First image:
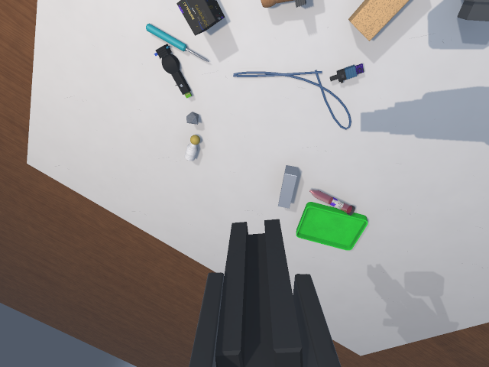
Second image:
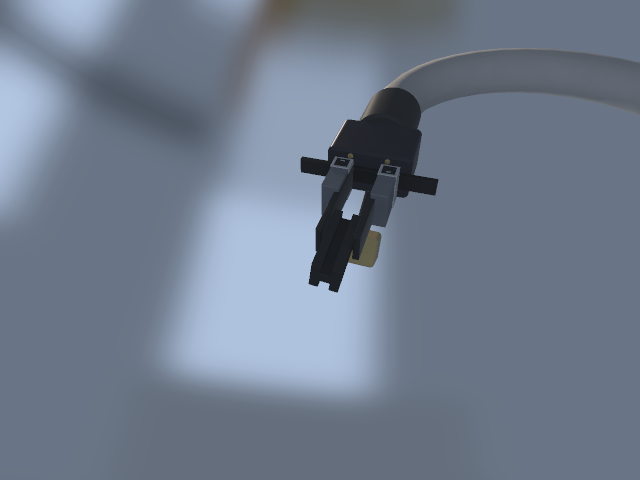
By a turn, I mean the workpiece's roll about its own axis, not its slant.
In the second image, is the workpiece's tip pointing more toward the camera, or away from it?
Toward
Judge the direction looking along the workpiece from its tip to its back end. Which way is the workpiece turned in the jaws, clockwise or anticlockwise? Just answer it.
Clockwise
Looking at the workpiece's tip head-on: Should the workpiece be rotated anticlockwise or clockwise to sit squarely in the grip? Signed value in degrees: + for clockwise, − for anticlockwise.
-7.3
